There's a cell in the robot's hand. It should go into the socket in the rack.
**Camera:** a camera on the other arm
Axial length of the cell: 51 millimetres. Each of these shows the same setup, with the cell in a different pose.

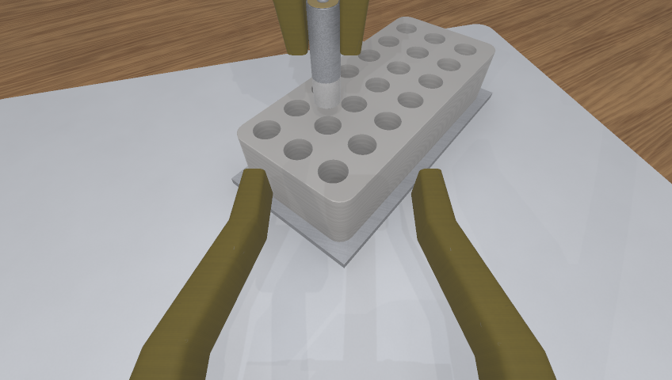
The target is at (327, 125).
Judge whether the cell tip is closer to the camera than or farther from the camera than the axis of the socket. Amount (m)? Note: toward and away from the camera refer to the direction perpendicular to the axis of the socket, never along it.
0.0070 m farther
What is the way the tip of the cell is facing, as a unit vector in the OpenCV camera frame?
[0.01, 0.60, 0.80]

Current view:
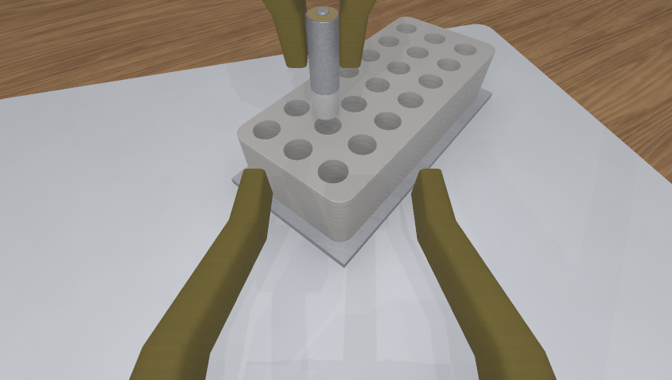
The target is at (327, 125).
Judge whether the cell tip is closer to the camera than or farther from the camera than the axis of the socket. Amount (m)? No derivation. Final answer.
0.0014 m farther
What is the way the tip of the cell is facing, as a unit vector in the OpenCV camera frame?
[0.00, 0.60, 0.80]

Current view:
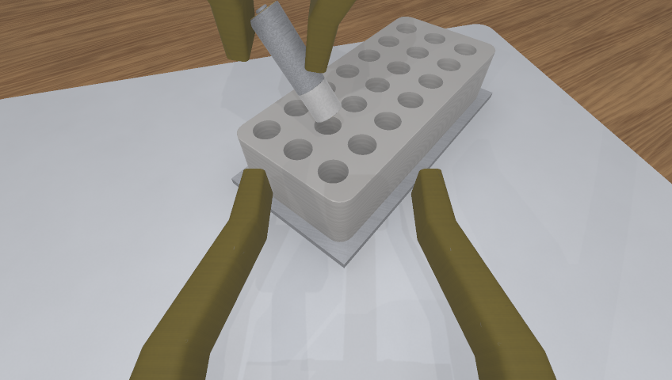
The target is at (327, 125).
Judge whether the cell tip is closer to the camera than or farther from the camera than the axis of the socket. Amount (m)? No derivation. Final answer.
0.0143 m closer
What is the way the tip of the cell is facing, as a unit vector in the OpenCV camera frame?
[0.52, 0.70, 0.49]

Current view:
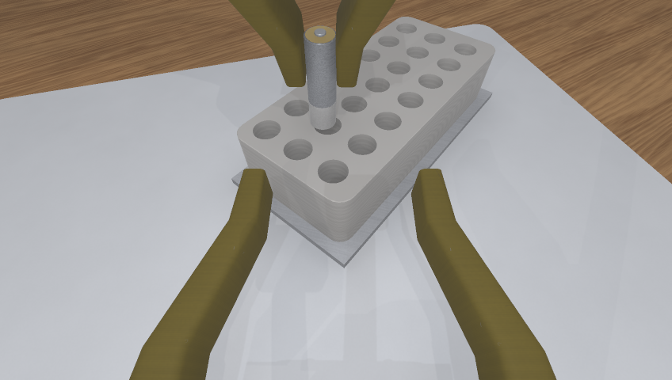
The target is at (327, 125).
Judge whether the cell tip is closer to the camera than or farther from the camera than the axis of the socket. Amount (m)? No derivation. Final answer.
0.0031 m farther
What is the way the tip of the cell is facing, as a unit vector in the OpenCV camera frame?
[-0.01, 0.56, 0.83]

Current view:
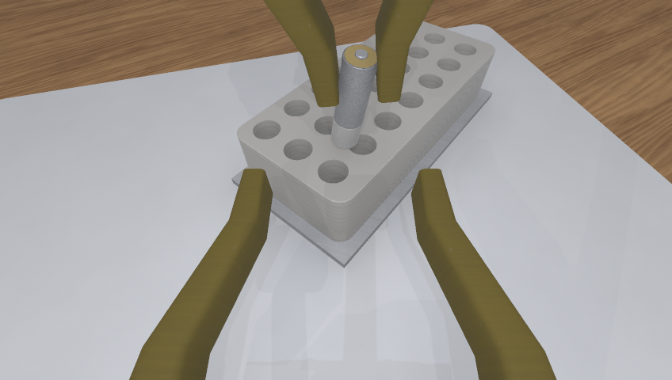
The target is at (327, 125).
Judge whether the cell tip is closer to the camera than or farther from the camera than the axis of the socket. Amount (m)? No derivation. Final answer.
0.0131 m closer
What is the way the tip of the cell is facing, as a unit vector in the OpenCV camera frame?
[-0.10, 0.49, 0.87]

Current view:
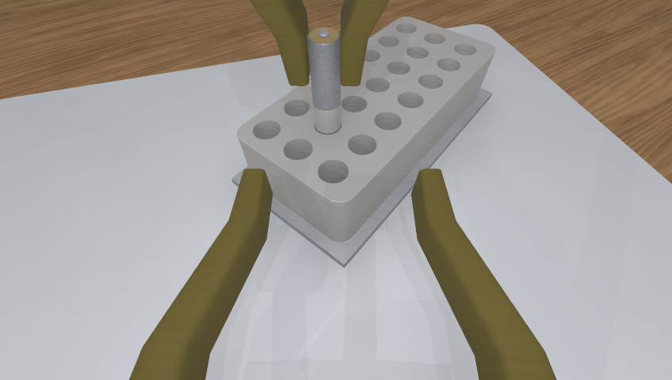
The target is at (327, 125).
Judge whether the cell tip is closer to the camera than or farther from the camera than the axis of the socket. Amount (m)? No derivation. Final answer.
0.0000 m
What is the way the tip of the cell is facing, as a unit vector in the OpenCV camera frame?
[0.01, 0.60, 0.80]

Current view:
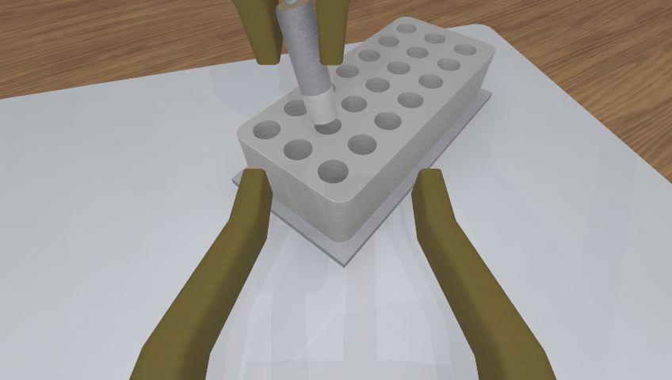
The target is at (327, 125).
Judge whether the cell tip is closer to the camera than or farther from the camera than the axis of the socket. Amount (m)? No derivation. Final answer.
0.0135 m closer
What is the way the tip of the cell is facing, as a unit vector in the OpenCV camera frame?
[0.21, 0.68, 0.70]

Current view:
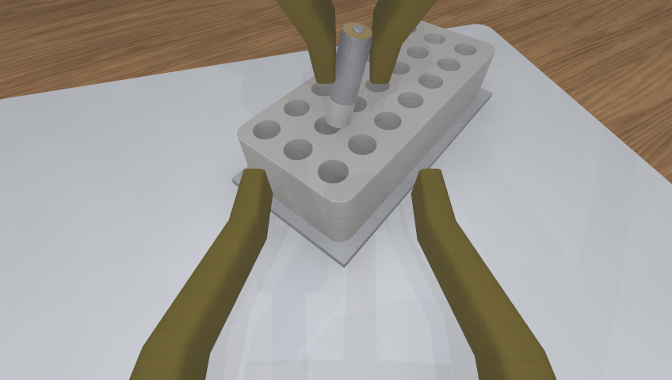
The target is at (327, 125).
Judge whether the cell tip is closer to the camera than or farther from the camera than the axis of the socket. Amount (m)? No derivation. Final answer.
0.0028 m farther
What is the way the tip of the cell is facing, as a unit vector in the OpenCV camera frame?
[-0.17, 0.59, 0.79]
